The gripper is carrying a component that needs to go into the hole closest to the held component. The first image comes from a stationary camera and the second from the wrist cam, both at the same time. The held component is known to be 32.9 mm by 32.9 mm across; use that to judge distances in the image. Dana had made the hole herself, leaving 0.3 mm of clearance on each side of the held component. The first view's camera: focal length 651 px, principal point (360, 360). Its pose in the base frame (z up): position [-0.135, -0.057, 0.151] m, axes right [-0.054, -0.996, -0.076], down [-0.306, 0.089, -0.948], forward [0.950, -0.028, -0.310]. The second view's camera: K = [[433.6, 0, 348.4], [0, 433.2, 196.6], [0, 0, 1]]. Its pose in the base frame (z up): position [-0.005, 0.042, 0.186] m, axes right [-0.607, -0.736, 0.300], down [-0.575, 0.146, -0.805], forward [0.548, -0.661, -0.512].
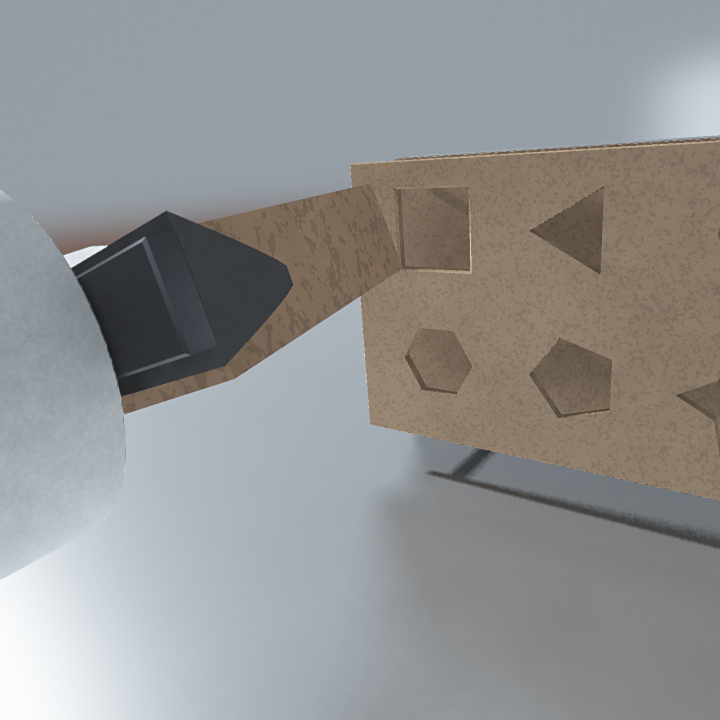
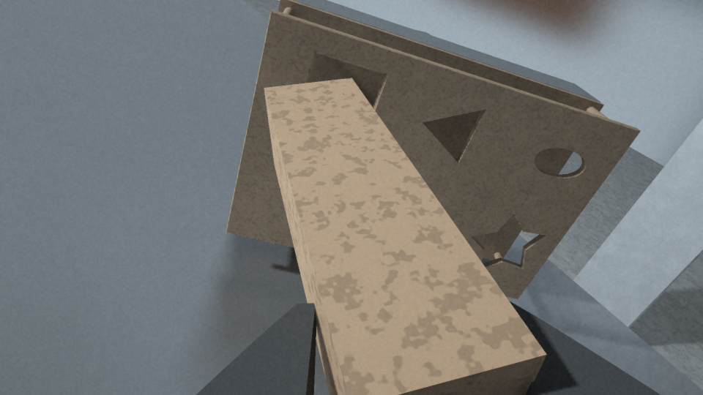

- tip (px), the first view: (349, 241)
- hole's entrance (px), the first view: (431, 229)
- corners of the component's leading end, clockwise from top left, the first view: (296, 215), (370, 183), (403, 268), (329, 295)
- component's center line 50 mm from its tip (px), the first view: (290, 266)
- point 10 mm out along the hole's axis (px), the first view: (419, 233)
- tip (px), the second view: (311, 122)
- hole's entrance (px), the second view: (340, 98)
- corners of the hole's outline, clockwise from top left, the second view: (316, 53), (385, 75), (363, 138), (298, 120)
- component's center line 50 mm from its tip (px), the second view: (343, 197)
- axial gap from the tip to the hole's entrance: 4.13 cm
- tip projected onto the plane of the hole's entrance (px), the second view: (316, 88)
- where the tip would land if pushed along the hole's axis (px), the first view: (406, 226)
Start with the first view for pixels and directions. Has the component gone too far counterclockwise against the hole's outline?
Yes
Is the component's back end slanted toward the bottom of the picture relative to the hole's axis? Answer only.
yes
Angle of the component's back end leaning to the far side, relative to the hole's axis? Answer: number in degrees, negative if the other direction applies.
-15
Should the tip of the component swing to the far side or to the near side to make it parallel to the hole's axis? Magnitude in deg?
near side, 15°
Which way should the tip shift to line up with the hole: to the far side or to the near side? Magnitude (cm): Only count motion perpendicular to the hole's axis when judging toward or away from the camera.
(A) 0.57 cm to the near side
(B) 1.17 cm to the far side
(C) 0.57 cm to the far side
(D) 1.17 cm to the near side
D
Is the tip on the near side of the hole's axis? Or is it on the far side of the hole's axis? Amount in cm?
far side, 1.17 cm
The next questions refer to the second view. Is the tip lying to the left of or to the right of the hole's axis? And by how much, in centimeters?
left, 1.18 cm
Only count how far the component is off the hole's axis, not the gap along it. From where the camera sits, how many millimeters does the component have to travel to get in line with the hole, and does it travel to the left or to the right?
11.8 mm, to the right
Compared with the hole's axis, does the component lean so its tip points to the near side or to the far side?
near side
